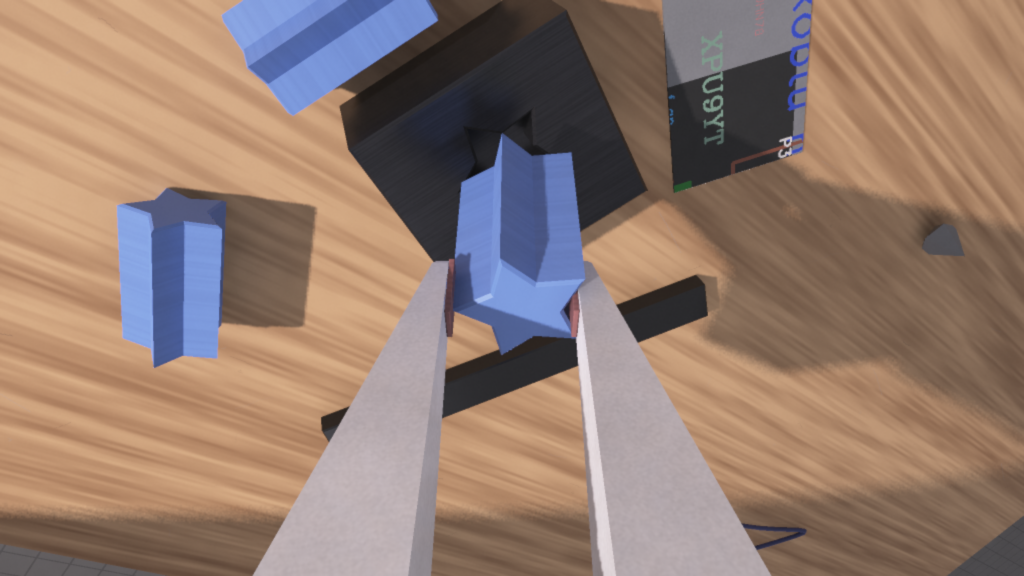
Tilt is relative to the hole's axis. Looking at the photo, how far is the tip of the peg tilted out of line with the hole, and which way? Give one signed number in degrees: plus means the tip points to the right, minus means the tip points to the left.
15°
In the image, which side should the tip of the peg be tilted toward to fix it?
Left
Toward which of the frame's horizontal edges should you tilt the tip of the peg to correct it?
Toward the bottom edge
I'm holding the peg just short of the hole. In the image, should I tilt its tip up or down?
Down
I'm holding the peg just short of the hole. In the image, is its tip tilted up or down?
Up
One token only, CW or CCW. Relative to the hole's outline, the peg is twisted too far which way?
CW
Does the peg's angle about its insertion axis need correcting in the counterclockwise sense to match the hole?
Yes.
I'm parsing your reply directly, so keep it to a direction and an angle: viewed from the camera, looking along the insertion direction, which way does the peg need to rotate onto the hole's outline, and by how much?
counterclockwise 27°
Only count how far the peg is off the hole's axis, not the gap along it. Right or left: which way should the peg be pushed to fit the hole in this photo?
It should be pushed to the right.
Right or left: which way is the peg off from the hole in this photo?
It's off to the left.
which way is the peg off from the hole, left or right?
left
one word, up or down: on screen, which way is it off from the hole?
up
